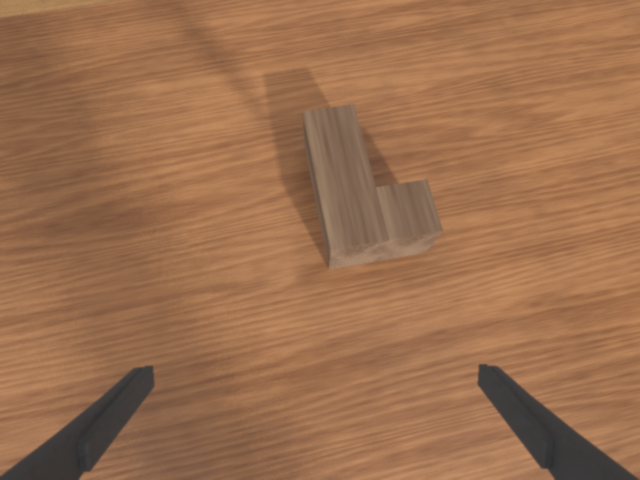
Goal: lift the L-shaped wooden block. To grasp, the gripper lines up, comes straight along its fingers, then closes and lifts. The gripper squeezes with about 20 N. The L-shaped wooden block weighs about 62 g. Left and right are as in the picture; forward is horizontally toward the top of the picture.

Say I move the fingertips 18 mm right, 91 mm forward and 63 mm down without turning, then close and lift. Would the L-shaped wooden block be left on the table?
No

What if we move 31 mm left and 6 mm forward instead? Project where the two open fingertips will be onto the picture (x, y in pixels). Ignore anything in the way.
(52, 352) and (370, 351)

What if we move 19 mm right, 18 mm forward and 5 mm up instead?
(222, 310) and (539, 309)

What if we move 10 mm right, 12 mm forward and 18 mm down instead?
(207, 339) and (481, 338)

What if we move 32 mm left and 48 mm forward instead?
(78, 222) and (362, 222)

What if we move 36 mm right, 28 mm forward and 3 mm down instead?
(285, 284) and (576, 284)

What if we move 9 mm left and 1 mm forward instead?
(123, 372) and (446, 370)

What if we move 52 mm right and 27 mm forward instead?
(335, 284) and (632, 283)

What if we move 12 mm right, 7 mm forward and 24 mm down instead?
(218, 356) and (485, 355)
